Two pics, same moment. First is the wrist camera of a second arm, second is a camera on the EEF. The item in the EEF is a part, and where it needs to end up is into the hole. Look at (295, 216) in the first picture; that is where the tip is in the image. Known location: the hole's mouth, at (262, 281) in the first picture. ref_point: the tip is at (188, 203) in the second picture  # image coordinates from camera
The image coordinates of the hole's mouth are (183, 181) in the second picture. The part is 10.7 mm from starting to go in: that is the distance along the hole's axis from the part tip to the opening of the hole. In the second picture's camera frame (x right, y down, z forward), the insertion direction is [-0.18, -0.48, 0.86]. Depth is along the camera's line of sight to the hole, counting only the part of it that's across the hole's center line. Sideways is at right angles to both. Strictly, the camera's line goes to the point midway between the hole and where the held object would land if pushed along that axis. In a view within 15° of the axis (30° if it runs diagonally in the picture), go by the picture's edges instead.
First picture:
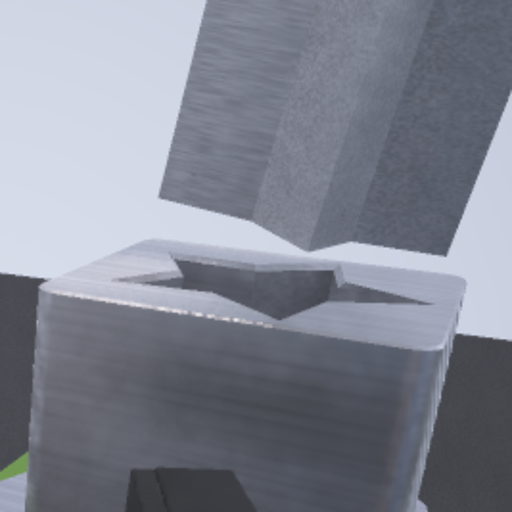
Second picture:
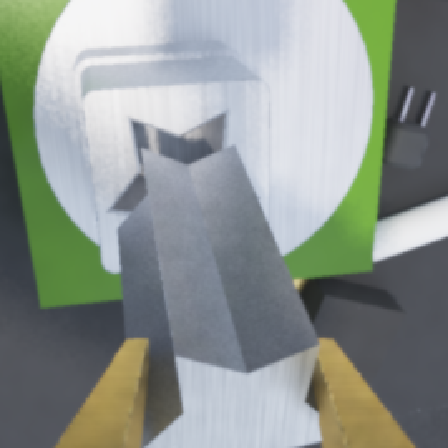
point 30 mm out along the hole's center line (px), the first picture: (292, 83)
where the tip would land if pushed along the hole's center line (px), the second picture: (183, 192)
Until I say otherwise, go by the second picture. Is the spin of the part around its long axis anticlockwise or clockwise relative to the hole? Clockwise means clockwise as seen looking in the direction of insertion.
clockwise
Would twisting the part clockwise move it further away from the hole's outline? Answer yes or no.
Yes
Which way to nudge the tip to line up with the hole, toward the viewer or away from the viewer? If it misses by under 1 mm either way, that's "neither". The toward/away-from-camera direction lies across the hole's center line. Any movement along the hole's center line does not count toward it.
toward
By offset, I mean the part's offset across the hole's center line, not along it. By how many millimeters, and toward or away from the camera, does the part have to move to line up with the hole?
3.2 mm toward the camera.
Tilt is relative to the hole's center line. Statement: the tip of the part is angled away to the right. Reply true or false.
true
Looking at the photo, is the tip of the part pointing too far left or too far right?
It's pointing too far right.
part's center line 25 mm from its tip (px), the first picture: (349, 46)
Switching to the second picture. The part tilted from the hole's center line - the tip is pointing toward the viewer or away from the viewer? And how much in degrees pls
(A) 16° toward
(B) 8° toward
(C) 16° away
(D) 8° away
B
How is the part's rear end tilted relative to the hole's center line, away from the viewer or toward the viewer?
away
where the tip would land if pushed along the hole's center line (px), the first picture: (284, 284)
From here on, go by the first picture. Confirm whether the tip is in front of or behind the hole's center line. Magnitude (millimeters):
in front, 0.8 mm
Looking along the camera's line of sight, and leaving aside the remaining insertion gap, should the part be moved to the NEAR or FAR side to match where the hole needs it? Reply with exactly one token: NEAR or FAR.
FAR
